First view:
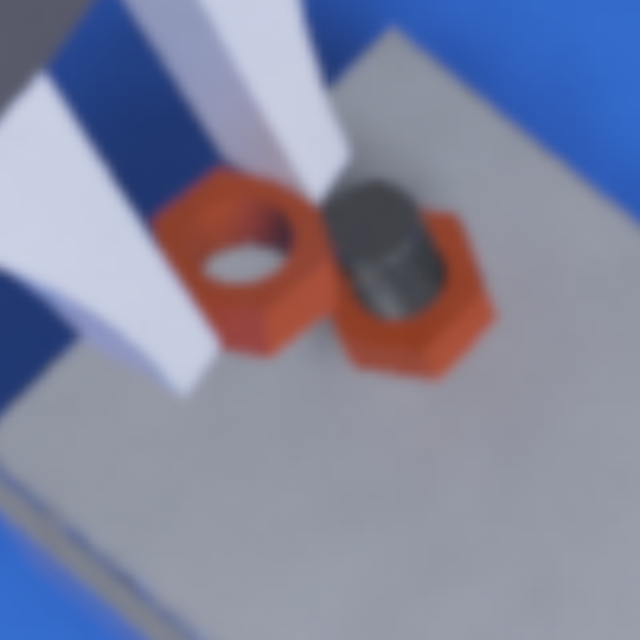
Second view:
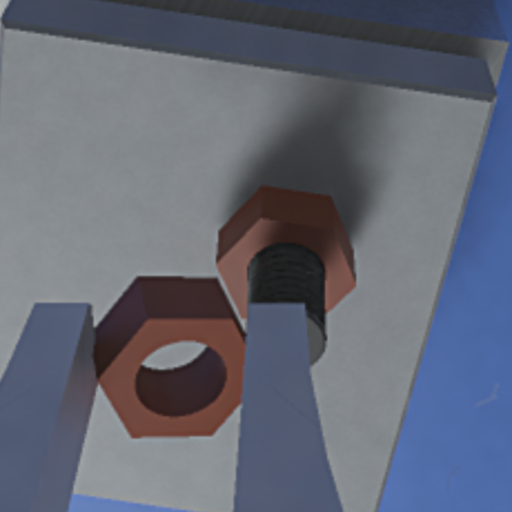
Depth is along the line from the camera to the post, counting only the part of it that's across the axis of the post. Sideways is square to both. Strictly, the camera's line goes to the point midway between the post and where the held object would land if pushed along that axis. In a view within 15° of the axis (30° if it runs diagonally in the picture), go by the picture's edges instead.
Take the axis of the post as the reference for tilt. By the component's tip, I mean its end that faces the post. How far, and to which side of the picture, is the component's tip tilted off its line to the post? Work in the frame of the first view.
12° to the left

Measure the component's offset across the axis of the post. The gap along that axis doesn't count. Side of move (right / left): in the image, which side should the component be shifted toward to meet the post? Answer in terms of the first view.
Right

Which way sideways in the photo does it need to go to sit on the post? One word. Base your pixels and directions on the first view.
right

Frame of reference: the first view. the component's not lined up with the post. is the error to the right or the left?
to the left

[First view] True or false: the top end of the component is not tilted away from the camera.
False

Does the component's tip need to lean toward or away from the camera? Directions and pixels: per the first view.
It needs to lean away from the camera.

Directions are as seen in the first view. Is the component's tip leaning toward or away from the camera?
It's leaning toward the camera.

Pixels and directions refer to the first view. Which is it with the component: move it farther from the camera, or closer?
Move it farther from the camera, 2.8 mm.
